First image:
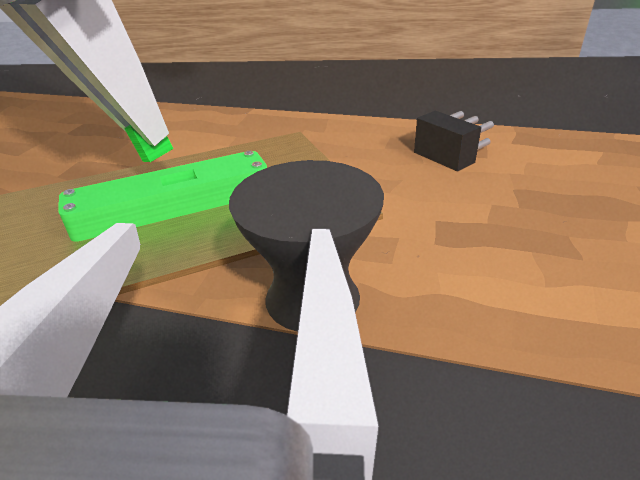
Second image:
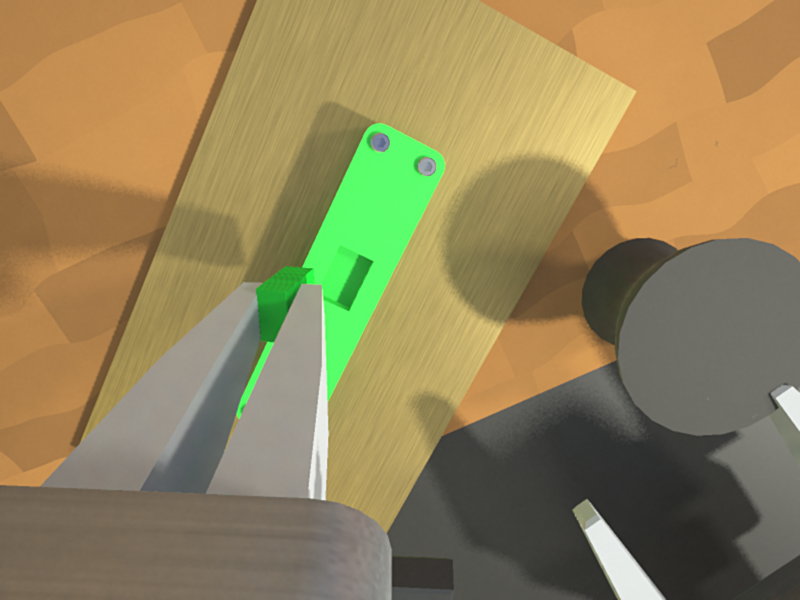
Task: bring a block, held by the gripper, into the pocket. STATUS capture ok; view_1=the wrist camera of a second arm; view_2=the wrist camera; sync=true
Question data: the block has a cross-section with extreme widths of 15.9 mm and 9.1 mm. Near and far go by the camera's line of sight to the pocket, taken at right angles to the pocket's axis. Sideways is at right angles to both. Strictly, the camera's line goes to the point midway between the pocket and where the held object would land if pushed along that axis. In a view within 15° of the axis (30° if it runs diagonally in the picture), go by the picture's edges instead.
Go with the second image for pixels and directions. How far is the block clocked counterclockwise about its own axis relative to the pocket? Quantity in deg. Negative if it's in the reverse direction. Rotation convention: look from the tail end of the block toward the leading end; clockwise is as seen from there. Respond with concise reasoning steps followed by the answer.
Across its leading end, its midline runs from [300, 266] to [303, 315]
Matched to the pocket, that would run from [310, 270] to [292, 311]
So it's rolled about 26° counterclockwise
Answer: 26
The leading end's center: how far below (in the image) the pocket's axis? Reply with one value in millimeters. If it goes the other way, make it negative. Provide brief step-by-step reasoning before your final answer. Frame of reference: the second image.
Leading end at [301, 291], pocket at [344, 278]
Gap along the axis ≈ 10.4 mm
Pushed straight in, it lands at [305, 283]
Its miss has a component of 4.3 px down in the image
Scale that way ≈ 2.99 px/mm
Offset = 4.3 / 2.99 = 1.4 mm
Answer: 1.4
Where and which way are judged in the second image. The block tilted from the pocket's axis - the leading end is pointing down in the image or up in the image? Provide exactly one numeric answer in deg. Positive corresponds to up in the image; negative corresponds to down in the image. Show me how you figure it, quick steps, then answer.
Leading end at [301, 291]
20 mm back along its center line: [273, 316]
If it were straight, that would be at [292, 309]
The difference has a component of 8.0 px down in the image
At about 3.49 px/mm, that's 8.0 / 3.49 = 2.3 mm
Its tail end leans asin(2.3 / 20) = 7° that way, so its leading end points up in the image
Answer: 7
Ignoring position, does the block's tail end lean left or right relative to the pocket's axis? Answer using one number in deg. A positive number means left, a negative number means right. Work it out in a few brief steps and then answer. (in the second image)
Leading end at [301, 291]
20 mm back along its center line: [273, 316]
If it were straight, that would be at [292, 309]
The difference has a component of 19.9 px left
At about 3.66 px/mm, that's 19.9 / 3.66 = 5.4 mm
Its tail end leans asin(5.4 / 20) = 16° that way, so its leading end points right
Answer: 16
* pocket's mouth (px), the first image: [178, 177]
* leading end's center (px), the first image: [158, 155]
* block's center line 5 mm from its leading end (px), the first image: [154, 147]
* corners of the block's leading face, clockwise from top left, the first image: [142, 162], [165, 148], [173, 148], [150, 162]
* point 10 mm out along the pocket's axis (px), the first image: [174, 161]
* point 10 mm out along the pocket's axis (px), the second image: [343, 286]
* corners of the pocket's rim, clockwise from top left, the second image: [340, 244], [374, 261], [349, 311], [315, 296]
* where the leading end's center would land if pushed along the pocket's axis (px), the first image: [162, 172]
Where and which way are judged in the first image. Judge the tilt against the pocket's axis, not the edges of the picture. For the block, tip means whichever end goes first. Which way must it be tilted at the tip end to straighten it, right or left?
left
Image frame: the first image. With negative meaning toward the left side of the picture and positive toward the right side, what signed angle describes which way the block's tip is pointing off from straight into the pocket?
+14°
